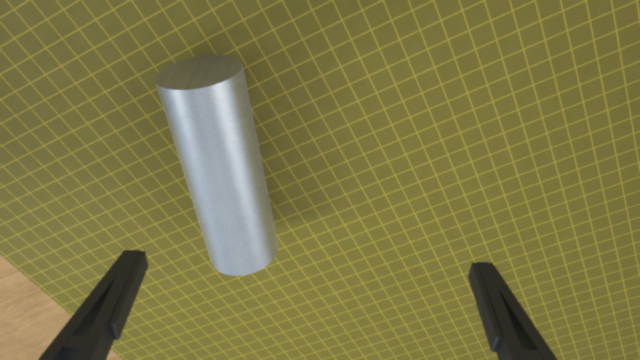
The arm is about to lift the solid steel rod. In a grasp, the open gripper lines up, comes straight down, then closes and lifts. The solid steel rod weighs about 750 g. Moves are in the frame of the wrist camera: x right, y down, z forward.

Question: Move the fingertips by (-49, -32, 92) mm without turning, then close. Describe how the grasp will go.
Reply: It slips out of the fingers as they lift.
